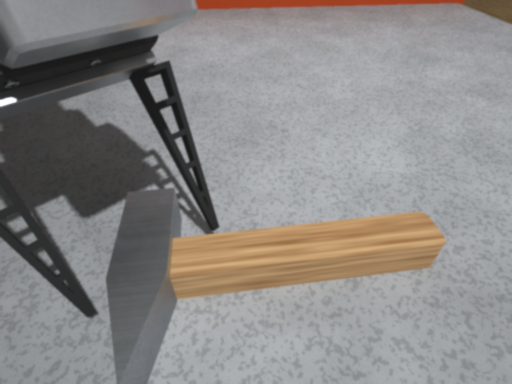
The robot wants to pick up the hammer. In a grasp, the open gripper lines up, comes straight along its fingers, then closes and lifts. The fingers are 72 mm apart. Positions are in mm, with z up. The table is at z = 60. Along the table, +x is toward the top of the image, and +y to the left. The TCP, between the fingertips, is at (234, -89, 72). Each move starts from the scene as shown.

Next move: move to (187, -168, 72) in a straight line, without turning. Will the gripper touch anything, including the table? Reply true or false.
true

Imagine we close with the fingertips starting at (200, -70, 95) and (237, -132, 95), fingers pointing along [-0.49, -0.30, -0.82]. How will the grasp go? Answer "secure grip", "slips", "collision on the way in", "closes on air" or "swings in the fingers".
closes on air
